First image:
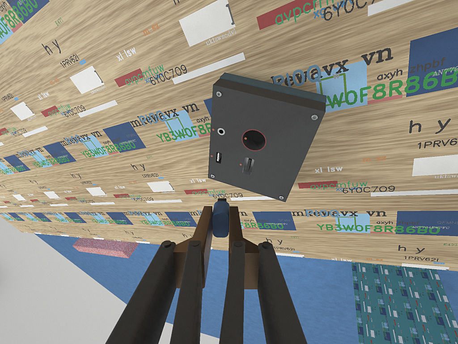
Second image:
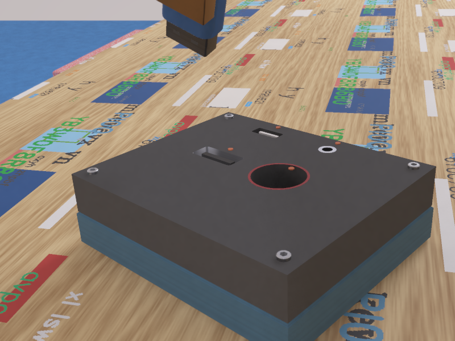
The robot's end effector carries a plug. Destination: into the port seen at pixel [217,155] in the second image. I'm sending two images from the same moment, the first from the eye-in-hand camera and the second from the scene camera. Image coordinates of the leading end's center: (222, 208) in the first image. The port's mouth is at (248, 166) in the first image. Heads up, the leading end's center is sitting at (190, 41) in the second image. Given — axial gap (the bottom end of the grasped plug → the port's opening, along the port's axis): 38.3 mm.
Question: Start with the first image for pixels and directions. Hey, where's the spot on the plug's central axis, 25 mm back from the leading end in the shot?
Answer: (220, 223)
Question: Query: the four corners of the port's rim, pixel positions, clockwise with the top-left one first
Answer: (245, 157), (254, 159), (250, 175), (242, 172)
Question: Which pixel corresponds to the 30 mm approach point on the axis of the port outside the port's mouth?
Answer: (238, 188)
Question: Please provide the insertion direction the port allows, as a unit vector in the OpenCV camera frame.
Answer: [0.31, -0.63, 0.71]
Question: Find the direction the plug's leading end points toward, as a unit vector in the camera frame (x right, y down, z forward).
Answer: [0.01, -0.30, 0.95]
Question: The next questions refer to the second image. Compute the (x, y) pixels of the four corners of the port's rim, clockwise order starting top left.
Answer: (191, 152), (207, 146), (244, 158), (229, 165)
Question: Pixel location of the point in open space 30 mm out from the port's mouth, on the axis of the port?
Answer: (212, 77)
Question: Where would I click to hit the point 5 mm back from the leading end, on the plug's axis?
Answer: (191, 31)
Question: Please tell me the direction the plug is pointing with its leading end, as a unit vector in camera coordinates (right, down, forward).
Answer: [-0.11, 0.61, 0.78]
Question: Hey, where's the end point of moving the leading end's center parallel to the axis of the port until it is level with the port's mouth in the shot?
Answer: (198, 135)
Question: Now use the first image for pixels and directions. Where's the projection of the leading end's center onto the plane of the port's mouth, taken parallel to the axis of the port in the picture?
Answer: (235, 179)
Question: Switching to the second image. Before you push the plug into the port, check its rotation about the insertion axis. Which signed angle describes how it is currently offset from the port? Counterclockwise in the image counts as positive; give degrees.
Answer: +10°
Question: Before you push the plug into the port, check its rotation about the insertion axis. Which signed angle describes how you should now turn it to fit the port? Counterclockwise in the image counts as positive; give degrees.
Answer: -10°
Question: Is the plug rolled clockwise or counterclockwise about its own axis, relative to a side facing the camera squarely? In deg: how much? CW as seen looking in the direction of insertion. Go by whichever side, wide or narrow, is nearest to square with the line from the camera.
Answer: clockwise, 34 deg
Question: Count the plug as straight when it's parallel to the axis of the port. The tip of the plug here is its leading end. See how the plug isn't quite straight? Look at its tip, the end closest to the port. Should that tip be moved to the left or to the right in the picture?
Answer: Right
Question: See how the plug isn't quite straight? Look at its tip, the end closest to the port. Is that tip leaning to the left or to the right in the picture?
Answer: Left
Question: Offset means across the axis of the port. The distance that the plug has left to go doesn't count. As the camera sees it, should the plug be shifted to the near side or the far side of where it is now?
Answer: the near side
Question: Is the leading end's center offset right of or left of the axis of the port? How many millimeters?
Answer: left, 7 mm
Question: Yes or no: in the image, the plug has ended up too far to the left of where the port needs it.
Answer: Yes
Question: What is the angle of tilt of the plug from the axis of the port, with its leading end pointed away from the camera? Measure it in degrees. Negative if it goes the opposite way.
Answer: 28
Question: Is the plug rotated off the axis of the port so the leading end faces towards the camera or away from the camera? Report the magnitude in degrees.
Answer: away, 28 deg
